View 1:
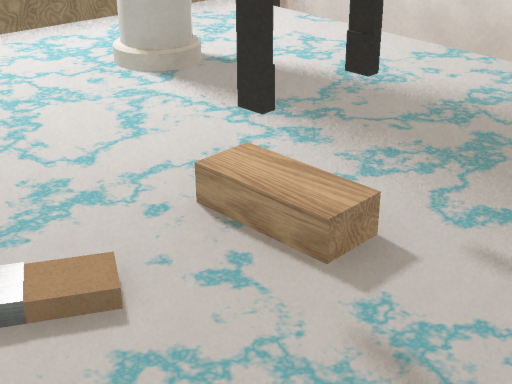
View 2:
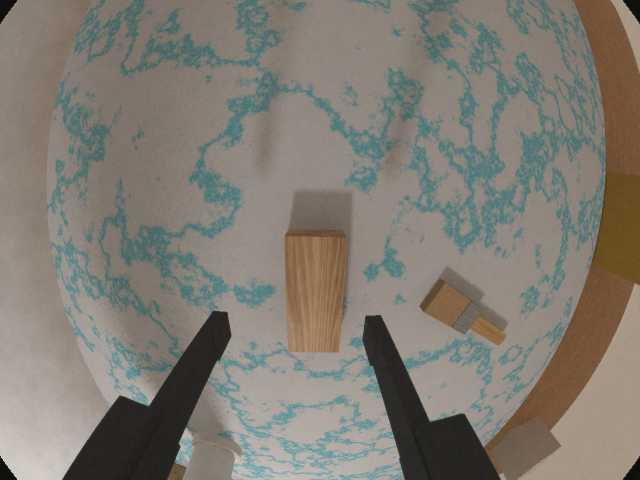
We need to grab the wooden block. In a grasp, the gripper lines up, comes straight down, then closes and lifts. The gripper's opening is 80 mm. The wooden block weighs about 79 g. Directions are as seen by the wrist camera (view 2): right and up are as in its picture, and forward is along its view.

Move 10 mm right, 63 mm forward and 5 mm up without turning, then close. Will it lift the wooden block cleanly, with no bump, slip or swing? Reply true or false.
true

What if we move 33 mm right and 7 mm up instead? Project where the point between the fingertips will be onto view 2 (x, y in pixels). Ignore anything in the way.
(352, 316)

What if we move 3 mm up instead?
(295, 323)

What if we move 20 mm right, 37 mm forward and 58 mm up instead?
(328, 229)

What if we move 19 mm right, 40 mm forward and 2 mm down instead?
(326, 312)

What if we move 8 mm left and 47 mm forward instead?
(290, 306)

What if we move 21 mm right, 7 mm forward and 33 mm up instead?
(332, 270)

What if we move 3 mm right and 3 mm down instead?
(300, 332)

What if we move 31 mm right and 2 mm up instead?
(348, 324)
